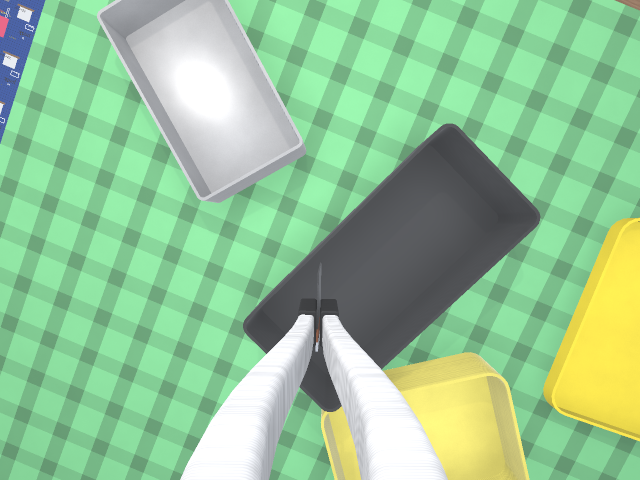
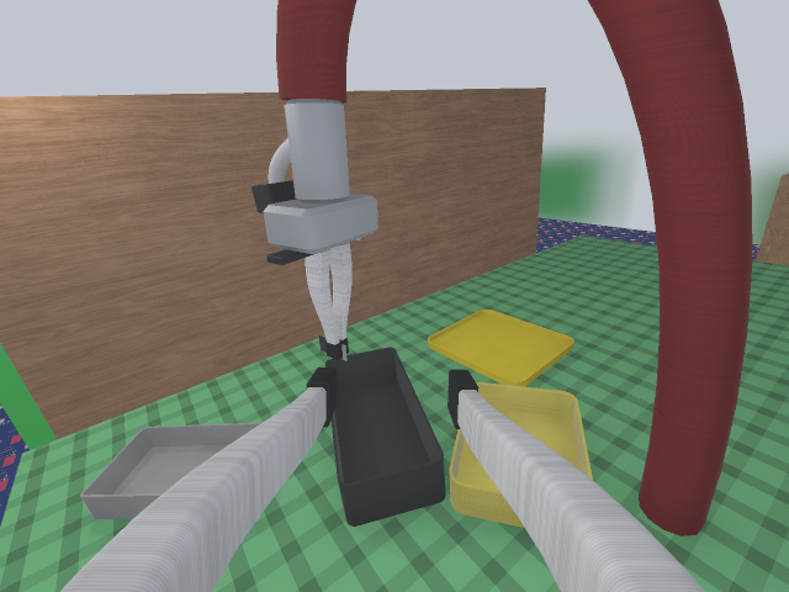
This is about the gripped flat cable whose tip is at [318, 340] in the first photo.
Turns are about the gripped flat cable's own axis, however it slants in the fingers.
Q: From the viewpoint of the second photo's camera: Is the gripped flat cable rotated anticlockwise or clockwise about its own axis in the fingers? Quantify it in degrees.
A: anticlockwise, 3°
